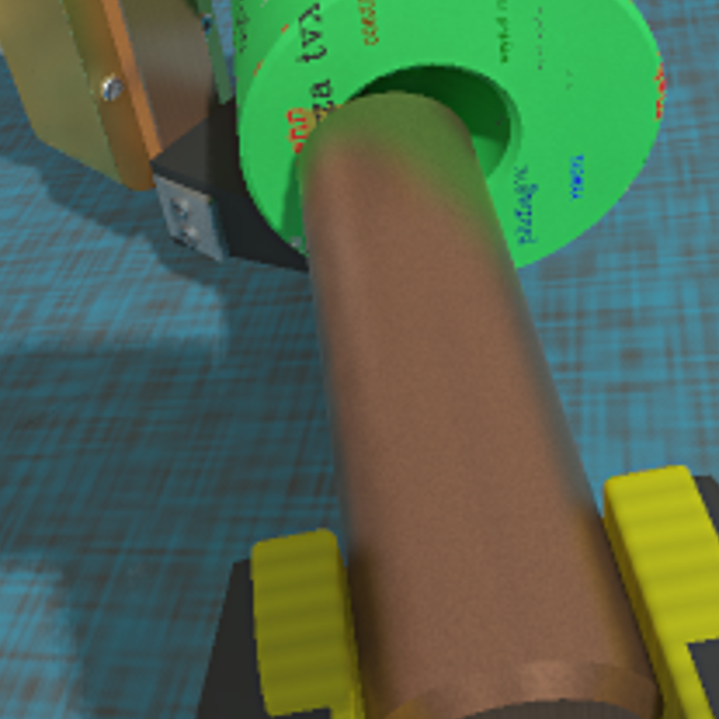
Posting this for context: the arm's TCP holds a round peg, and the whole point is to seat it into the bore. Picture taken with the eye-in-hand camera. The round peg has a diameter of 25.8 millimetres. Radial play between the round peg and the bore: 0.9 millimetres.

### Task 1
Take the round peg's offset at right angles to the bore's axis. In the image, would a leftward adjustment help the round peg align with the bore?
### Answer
No

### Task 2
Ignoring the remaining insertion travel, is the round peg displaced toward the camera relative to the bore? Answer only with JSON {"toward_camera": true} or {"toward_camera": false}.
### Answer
{"toward_camera": true}

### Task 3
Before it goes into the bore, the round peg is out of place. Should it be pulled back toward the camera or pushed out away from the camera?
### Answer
Pushed out

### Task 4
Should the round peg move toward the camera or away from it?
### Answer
away
